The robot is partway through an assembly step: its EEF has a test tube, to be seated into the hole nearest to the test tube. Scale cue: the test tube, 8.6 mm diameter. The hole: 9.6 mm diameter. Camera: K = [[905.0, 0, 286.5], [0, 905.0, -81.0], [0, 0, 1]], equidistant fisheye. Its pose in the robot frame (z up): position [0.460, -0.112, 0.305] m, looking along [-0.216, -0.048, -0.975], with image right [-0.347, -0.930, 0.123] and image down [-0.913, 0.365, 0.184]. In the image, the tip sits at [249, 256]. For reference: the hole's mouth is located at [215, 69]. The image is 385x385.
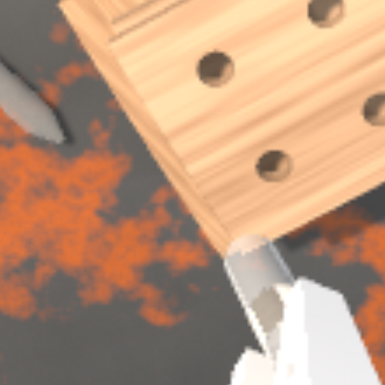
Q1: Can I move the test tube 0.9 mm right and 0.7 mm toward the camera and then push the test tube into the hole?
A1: No. That move goes the wrong way. Swing the test tube's rear end 8.6° left and 4.3° away from the camera, pivoting on its tip. Move the test tube 0.9 mm left and 0.7 mm toward the camera. Then push it straight in.
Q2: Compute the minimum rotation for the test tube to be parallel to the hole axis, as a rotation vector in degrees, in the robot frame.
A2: [-9, -2, 0]
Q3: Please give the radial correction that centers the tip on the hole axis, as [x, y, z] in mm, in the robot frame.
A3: [0.9, 0.7, 0.0]
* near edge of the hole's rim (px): [213, 51]
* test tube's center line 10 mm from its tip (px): [264, 284]
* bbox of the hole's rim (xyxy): [196, 51, 234, 87]
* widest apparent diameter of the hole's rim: 38 px
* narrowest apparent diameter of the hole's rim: 36 px
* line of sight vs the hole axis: 20.2°
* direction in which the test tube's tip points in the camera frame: [-0.26, -0.09, 0.96]
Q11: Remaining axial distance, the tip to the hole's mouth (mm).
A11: Unclear at this size: about 76 to 100 mm. A closer look would help.
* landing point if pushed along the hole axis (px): [219, 71]
